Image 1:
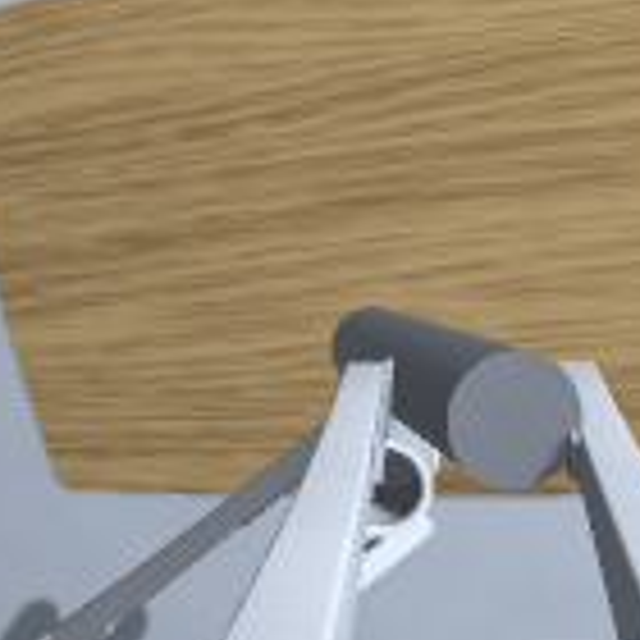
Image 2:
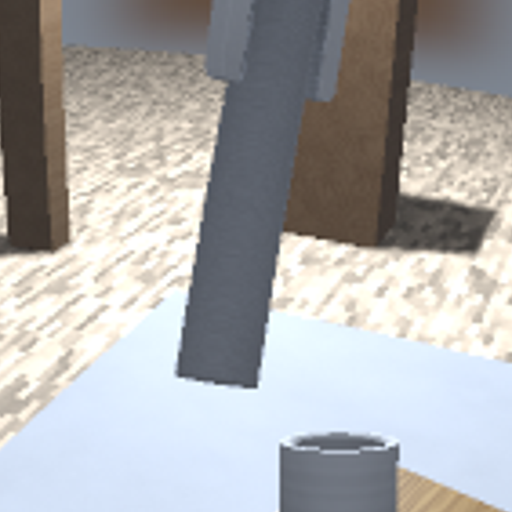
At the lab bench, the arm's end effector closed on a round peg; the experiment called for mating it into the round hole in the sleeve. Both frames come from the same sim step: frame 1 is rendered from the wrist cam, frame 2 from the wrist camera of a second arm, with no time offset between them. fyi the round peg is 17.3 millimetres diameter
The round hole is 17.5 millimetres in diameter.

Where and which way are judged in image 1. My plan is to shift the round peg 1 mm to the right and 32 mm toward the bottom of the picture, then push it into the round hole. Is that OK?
No. Tilt the round peg's back end 13.7° to the left, pivoting on its leading end. Then make that move, and guide it straight in.
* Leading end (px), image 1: [372, 348]
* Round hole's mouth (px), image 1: [381, 489]
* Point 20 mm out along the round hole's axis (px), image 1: [375, 510]
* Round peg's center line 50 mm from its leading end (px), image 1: [425, 375]
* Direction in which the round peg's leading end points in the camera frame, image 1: [-0.22, -0.02, 0.98]
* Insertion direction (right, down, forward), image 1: [0.02, -0.02, 1.00]
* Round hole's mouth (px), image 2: [339, 441]
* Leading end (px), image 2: [216, 381]
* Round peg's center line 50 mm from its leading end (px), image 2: [254, 151]
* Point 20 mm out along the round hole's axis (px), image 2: [339, 332]
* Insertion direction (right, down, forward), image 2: [0.00, 0.98, 0.19]
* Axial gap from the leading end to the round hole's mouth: 9 mm
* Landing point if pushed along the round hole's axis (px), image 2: [216, 425]
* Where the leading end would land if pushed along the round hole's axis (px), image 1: [375, 344]

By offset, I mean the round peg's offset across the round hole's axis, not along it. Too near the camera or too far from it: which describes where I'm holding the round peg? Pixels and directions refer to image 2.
Too far from it.

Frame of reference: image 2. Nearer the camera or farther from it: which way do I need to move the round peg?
Nearer the camera.

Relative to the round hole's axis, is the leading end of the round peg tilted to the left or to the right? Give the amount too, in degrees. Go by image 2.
Left, 9.1°

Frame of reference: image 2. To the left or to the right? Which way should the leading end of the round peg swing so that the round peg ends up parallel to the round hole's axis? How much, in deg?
Right, 9.1°
